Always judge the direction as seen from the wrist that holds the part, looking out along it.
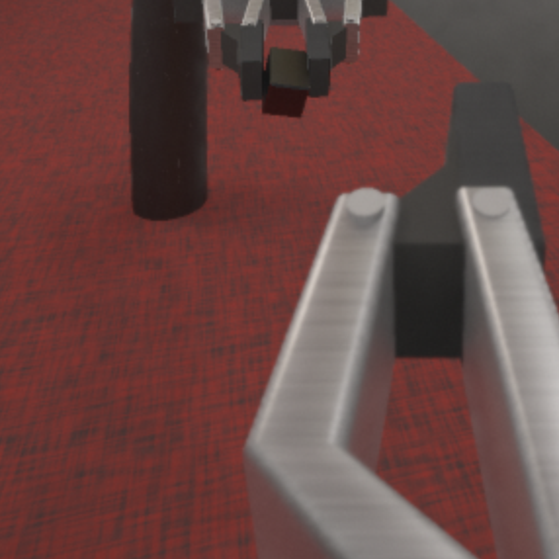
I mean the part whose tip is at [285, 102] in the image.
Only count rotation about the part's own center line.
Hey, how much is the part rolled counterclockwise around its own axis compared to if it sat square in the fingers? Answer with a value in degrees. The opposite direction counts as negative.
12.8
